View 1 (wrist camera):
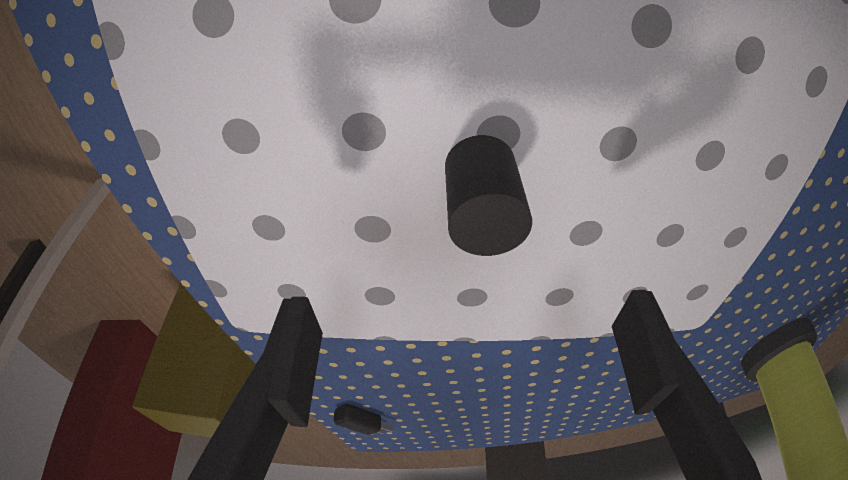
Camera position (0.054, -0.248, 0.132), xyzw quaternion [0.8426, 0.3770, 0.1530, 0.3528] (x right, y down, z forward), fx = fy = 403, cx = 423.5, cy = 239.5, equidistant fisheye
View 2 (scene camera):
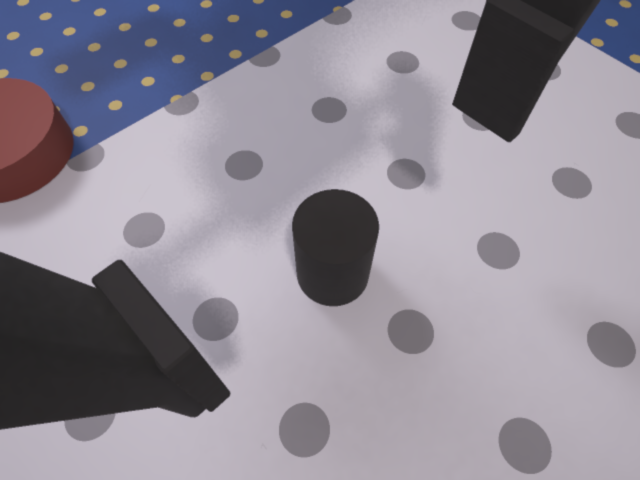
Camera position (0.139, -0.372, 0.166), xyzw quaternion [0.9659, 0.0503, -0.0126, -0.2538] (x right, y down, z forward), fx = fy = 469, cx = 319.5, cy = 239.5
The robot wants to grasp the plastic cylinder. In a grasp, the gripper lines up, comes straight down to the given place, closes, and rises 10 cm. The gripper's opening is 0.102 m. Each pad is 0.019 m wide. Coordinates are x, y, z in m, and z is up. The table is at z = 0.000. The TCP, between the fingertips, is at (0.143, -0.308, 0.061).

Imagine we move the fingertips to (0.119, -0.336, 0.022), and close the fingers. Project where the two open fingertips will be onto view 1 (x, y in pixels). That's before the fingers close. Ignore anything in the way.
(248, 234) and (501, 231)

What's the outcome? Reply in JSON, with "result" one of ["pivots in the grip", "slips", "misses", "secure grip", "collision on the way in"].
{"result": "collision on the way in"}

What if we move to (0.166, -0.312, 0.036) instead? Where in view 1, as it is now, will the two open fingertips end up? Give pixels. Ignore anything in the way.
(367, 294) and (612, 288)

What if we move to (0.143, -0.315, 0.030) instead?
(320, 255) and (582, 252)

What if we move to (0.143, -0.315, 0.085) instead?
(292, 387) and (620, 380)

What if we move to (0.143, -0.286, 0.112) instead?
(338, 461) and (729, 423)
